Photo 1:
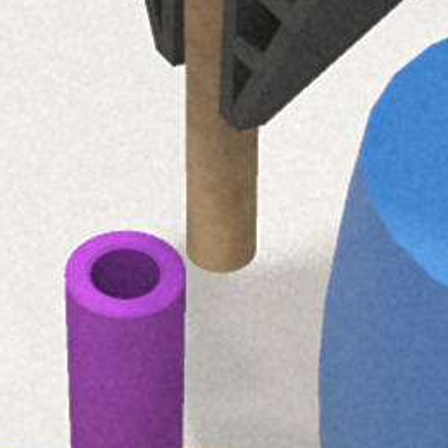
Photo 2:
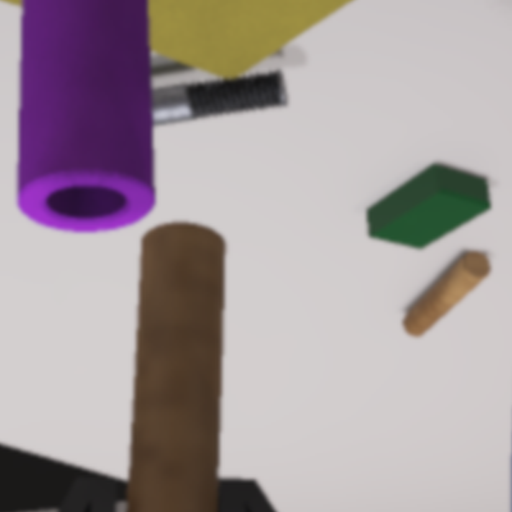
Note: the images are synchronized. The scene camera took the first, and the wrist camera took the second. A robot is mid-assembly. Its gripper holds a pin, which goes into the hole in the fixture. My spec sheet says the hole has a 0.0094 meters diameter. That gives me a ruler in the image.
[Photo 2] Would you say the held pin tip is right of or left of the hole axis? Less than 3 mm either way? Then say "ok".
right

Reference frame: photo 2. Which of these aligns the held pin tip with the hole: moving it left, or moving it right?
left

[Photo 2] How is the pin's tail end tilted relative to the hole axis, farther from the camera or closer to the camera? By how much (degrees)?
closer, 1°

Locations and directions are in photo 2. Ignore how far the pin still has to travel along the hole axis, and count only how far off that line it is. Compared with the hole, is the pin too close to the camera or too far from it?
Too close

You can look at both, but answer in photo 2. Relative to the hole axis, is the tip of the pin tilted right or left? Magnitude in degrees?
right, 4°

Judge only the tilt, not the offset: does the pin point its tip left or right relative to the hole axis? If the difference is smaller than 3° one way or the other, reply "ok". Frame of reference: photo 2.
right
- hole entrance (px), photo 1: (125, 271)
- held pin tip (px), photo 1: (221, 251)
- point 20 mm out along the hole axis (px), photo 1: (124, 161)
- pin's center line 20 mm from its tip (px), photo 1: (222, 130)
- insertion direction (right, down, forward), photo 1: [0.00, 0.70, 0.71]
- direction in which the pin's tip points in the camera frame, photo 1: [0.01, 0.75, 0.66]
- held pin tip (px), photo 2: (183, 238)
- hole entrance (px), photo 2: (86, 205)
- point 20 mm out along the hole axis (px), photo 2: (87, 366)
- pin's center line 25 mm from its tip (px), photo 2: (174, 464)
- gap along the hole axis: 8.1 mm
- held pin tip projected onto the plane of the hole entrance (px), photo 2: (180, 173)
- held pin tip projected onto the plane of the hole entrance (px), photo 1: (219, 294)
